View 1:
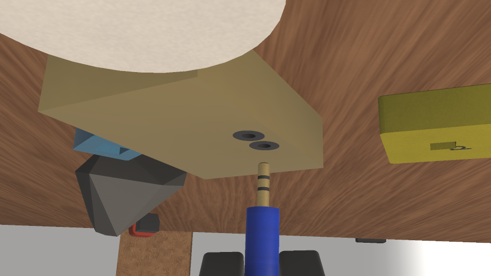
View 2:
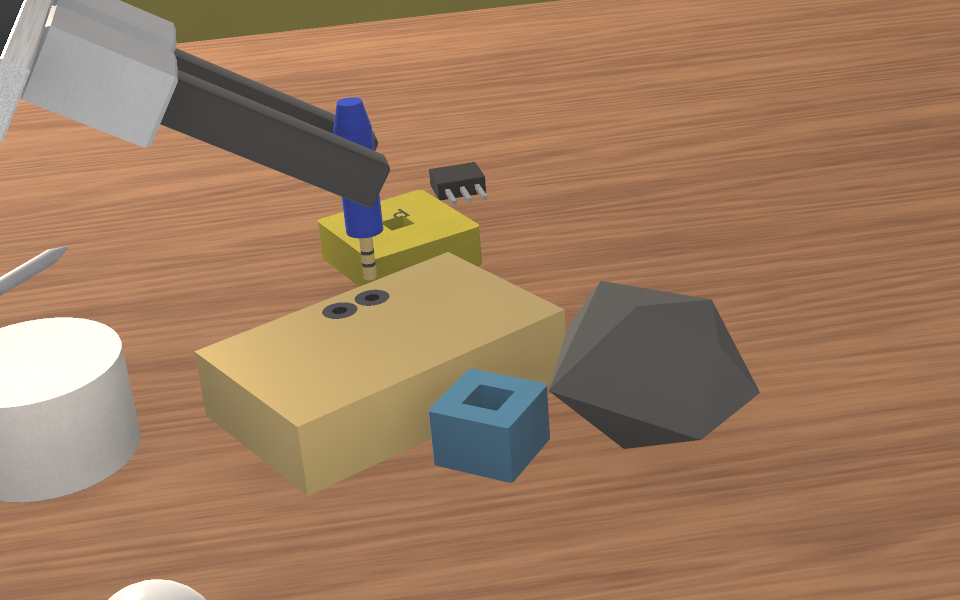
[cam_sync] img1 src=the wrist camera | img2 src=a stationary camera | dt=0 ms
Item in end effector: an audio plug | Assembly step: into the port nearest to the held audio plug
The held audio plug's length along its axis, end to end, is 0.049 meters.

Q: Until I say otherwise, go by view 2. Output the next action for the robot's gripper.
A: It's lined up and straight, so slide it straight in.
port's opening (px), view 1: (264, 145)
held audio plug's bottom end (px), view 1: (263, 163)
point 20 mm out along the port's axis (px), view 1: (262, 211)
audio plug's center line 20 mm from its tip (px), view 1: (262, 230)
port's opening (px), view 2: (372, 297)
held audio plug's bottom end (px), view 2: (370, 279)
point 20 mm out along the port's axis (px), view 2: (363, 228)
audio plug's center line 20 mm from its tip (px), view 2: (362, 209)
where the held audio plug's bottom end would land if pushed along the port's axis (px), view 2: (372, 297)
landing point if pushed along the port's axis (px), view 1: (264, 146)
